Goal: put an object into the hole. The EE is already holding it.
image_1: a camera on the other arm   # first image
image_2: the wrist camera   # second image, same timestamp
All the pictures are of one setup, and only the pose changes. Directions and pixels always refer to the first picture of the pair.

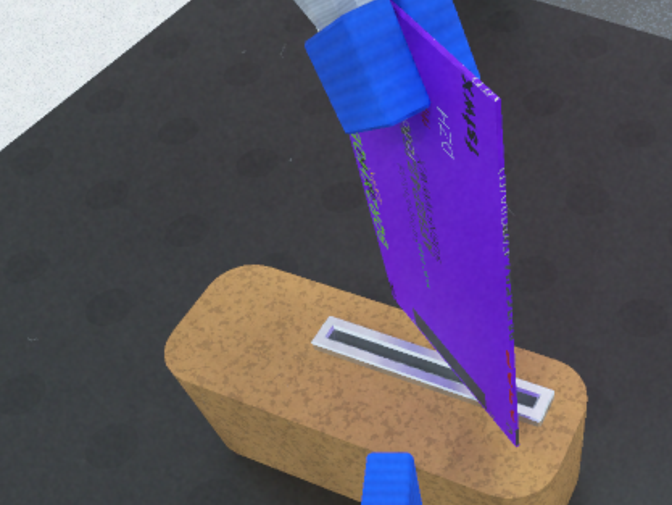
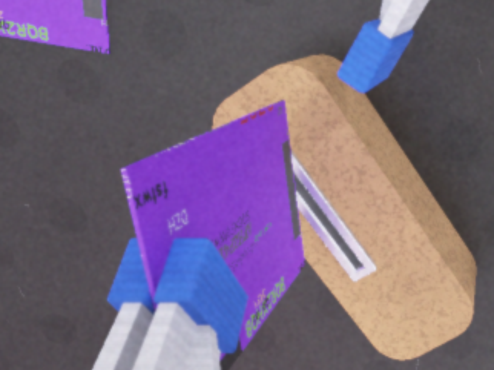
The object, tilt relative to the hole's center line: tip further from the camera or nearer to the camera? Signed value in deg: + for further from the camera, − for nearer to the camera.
0.9

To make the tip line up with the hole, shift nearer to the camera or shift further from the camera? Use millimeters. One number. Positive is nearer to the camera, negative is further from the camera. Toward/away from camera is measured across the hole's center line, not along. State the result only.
-4.0

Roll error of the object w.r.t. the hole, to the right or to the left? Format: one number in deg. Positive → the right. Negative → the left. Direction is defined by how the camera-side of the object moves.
-31.5

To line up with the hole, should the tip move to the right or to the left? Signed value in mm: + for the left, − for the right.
5.5

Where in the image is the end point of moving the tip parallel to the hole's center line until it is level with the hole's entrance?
(453, 374)

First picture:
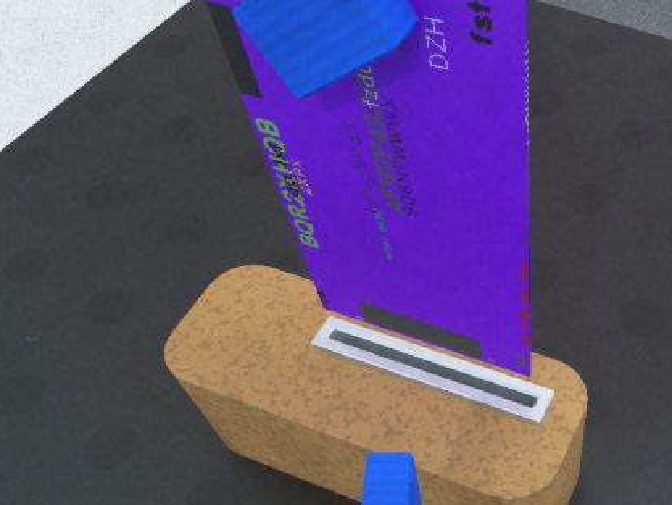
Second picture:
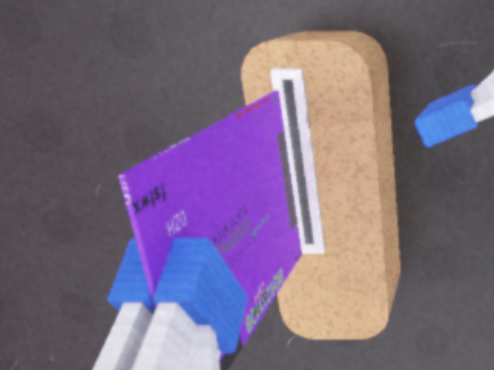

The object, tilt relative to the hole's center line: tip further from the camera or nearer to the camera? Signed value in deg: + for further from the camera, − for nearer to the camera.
0.0

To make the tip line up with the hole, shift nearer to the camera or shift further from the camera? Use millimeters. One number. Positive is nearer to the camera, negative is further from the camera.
0.0

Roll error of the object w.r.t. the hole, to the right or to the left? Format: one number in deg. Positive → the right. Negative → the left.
0.0

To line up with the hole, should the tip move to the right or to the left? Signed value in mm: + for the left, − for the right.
0.0

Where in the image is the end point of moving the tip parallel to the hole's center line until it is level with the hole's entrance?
(429, 365)

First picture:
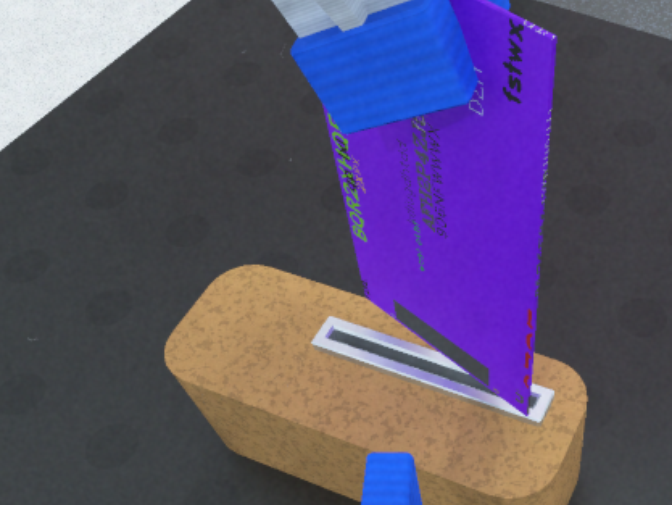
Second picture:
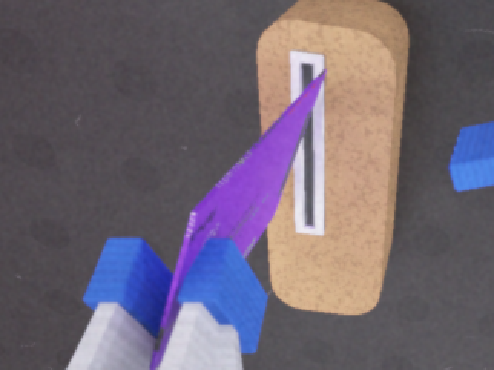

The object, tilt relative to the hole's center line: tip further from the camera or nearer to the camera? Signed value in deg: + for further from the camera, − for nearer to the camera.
-0.7

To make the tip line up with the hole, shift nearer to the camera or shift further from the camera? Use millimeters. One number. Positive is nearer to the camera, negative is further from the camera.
0.1

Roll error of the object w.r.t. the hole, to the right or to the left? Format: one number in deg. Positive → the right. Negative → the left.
-18.1

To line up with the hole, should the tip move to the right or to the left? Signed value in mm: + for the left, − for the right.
3.9

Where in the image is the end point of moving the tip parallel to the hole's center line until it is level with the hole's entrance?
(445, 362)

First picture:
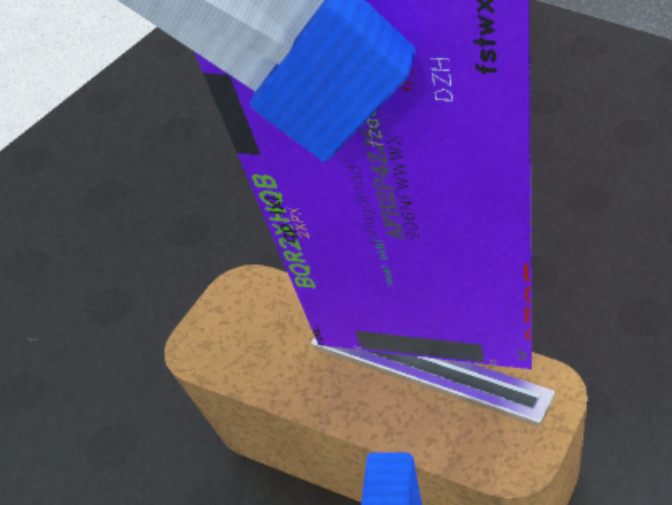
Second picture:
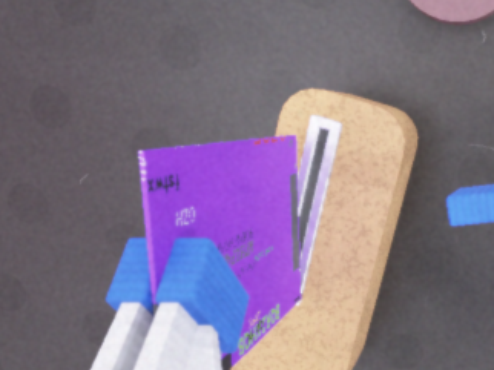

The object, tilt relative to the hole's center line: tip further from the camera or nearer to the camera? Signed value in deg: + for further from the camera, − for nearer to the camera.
0.0

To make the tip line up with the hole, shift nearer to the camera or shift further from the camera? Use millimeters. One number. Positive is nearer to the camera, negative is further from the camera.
2.6

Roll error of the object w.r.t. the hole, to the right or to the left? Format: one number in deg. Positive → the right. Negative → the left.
14.0

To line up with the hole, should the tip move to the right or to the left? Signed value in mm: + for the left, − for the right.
-0.9

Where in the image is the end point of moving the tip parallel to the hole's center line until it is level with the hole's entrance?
(424, 357)

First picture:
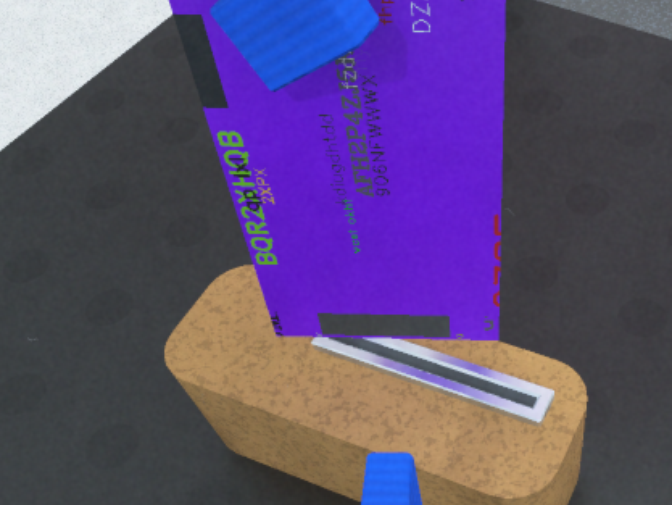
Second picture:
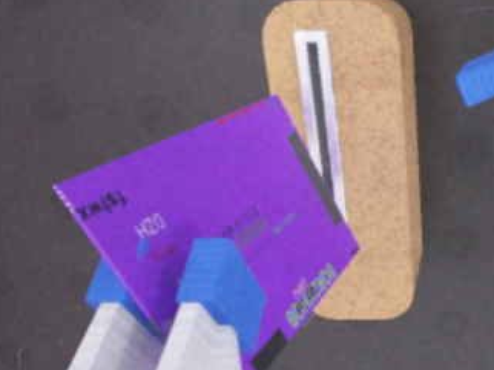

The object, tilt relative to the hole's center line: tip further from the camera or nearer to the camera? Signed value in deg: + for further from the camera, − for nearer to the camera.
-6.2

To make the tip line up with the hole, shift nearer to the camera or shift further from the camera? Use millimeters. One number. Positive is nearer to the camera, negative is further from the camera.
7.3

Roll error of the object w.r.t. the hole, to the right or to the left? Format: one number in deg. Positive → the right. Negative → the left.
23.2

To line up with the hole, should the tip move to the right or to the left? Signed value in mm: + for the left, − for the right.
-8.2

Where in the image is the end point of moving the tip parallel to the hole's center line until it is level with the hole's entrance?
(391, 349)

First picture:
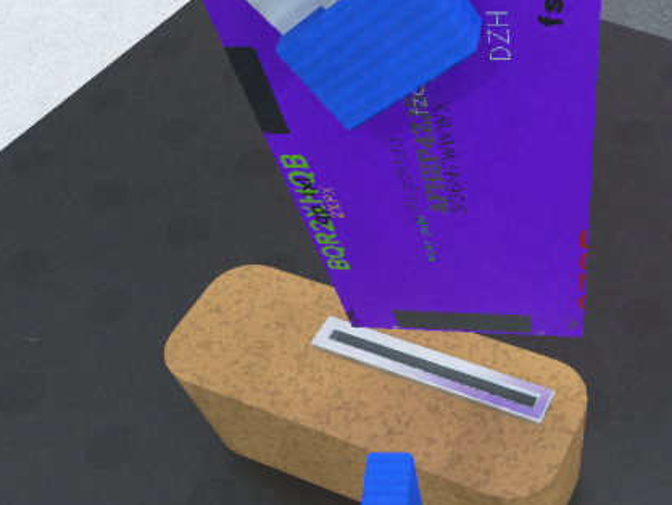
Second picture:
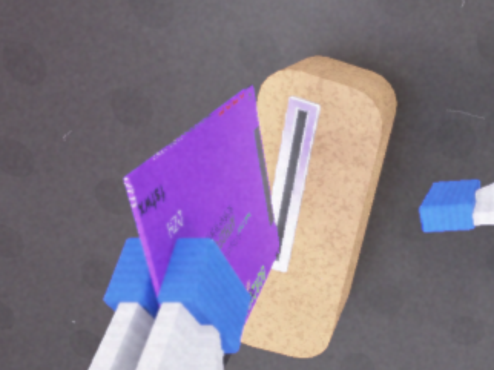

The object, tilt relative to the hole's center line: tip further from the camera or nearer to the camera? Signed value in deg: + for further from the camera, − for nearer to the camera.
5.1

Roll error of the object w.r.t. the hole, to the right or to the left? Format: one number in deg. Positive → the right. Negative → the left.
17.8

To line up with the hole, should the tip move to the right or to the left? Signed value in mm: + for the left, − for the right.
10.0

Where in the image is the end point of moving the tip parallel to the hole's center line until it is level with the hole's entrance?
(469, 361)
